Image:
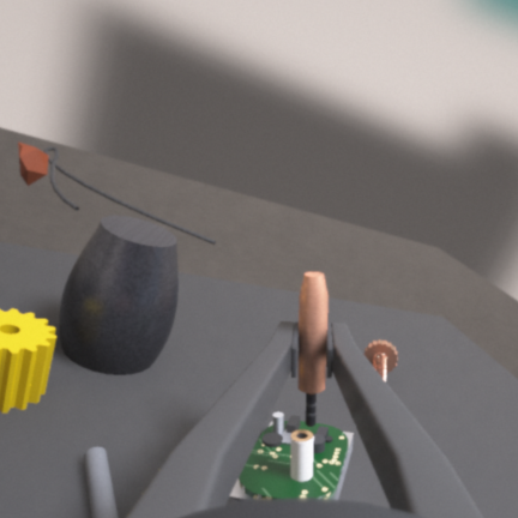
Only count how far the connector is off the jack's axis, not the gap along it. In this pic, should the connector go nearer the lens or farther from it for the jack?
Nearer
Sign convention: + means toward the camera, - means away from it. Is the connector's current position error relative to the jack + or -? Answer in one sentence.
The error is -.
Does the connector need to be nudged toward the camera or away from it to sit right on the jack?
Toward it
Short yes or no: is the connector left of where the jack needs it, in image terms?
No
